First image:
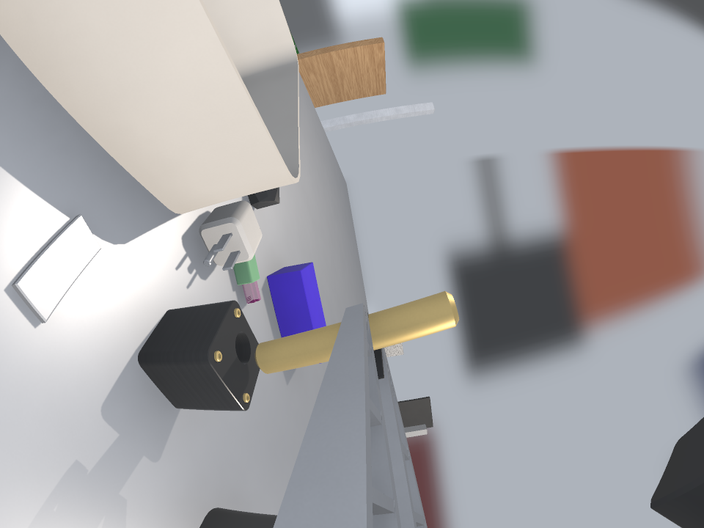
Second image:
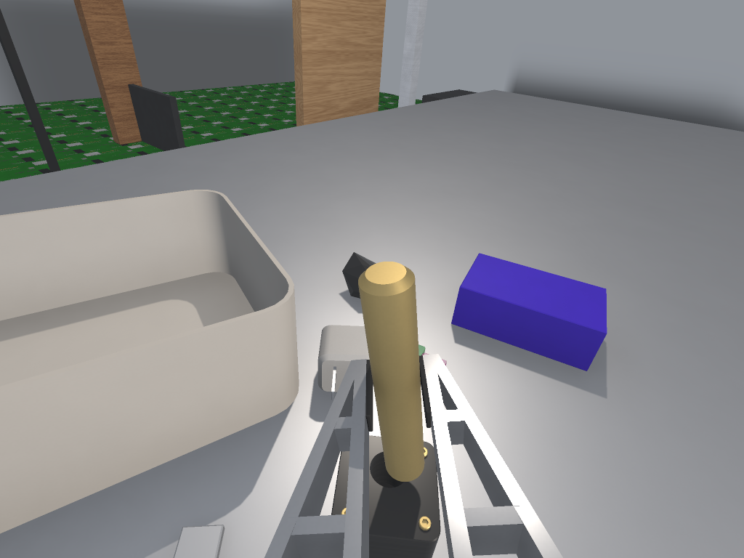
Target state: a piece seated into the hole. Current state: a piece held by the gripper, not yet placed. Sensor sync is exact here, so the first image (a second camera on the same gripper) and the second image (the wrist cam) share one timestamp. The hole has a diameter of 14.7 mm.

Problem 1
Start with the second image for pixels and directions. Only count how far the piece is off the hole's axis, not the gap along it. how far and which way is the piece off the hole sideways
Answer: 6 mm right
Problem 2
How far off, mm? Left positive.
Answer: -6 mm
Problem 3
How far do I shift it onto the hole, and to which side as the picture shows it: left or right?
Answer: 6 mm to the left
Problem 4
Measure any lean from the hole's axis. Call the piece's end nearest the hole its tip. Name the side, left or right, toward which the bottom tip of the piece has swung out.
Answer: right
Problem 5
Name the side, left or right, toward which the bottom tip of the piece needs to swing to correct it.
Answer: left
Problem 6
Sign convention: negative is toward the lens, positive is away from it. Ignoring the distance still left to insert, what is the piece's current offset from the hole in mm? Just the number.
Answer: -2
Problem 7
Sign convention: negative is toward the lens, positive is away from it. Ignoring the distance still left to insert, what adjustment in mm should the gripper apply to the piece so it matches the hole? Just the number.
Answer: 2
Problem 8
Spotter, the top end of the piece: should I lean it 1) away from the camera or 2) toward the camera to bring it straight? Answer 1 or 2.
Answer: 1
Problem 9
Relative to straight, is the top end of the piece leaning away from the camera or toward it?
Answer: It leans 2.5 degrees toward the camera.
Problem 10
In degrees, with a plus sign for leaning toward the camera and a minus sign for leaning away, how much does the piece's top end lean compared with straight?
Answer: +2.5°
